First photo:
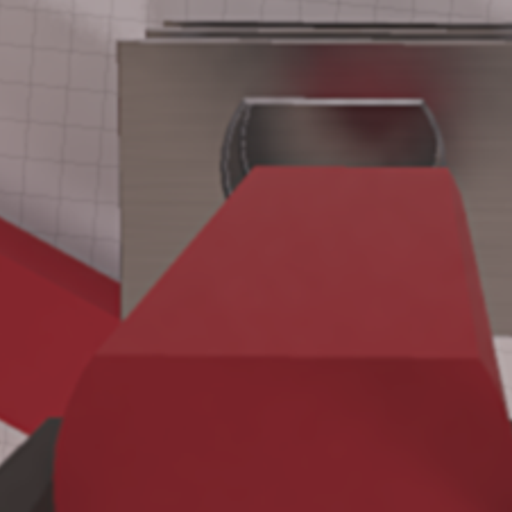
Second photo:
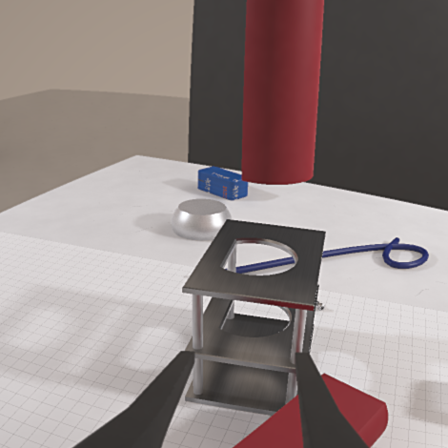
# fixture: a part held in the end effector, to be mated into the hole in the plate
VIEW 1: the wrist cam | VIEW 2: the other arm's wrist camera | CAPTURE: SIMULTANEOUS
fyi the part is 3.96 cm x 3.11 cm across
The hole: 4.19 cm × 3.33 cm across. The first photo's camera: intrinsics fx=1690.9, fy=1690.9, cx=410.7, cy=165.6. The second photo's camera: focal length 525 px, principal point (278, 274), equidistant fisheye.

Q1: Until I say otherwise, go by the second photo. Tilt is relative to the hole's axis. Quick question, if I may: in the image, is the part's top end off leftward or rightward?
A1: It is off 2° leftward.

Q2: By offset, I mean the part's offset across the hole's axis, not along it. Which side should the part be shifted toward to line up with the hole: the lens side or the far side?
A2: the lens side

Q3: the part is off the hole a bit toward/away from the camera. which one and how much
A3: away, 4 mm

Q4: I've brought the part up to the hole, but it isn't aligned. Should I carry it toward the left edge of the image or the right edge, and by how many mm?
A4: The left edge, 6 mm

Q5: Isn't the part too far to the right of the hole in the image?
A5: Yes

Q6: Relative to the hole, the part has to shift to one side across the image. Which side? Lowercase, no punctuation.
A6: left
